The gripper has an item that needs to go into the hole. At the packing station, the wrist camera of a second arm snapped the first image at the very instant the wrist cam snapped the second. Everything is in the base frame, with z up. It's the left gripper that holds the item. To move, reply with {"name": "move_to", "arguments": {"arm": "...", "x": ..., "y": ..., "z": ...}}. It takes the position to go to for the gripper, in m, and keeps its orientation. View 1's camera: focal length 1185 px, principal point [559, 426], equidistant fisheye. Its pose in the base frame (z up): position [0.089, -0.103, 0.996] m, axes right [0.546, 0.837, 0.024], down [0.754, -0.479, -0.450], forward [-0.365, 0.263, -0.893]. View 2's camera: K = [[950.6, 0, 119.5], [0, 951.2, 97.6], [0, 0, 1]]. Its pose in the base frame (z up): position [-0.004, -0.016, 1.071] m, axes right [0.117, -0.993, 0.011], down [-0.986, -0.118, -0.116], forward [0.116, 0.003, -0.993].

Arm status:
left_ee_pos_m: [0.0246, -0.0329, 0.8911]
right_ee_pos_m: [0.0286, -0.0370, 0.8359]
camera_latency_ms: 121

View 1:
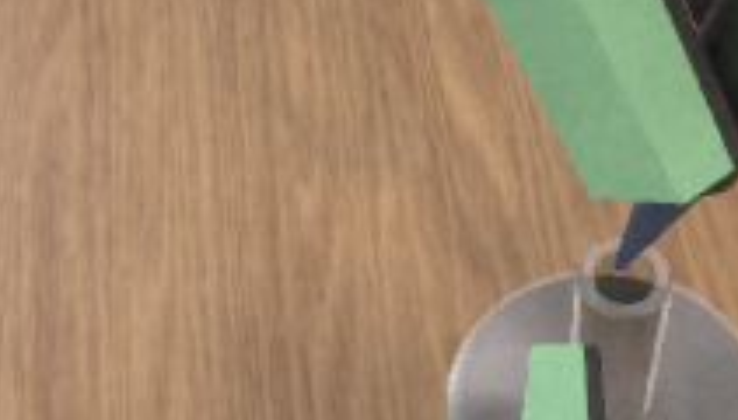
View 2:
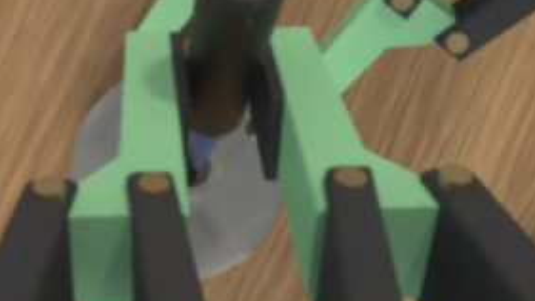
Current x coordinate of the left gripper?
0.0246 m
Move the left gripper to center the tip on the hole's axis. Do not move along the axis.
{"name": "move_to", "arguments": {"arm": "left", "x": 0.0244, "y": -0.0313, "z": 0.8911}}
